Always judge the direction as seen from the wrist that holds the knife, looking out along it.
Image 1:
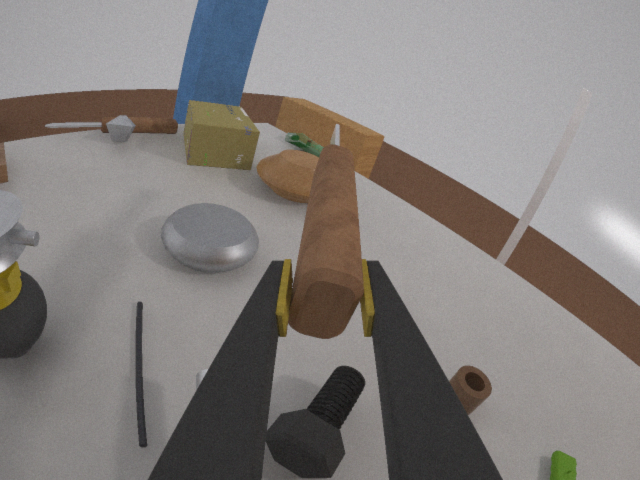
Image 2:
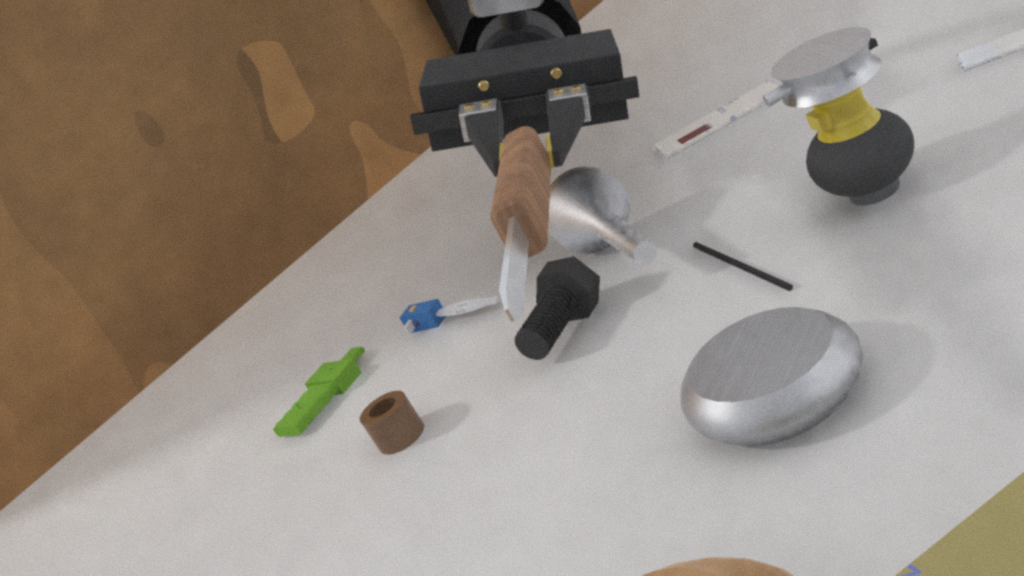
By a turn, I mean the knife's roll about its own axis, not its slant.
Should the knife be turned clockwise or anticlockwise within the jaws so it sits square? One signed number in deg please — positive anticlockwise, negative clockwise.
+17.2
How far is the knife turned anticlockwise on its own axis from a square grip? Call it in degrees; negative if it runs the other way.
-17.2
